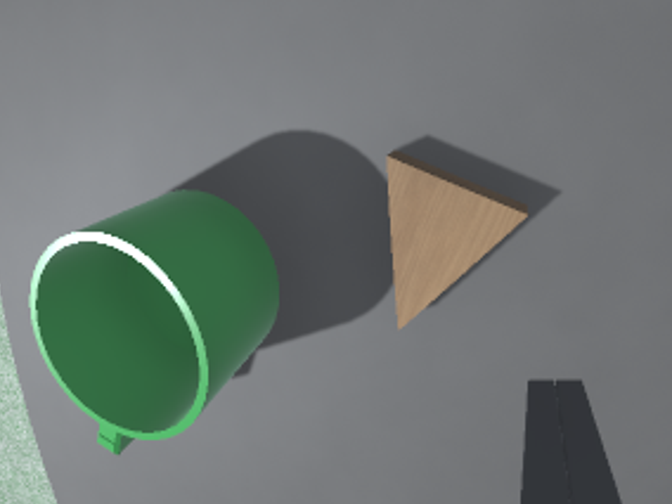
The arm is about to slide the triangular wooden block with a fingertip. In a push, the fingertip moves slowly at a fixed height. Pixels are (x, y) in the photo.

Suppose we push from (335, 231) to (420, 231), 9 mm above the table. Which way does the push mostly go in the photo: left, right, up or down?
right

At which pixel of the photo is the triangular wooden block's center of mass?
(438, 231)

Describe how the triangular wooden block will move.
It slides along with almost no turn.
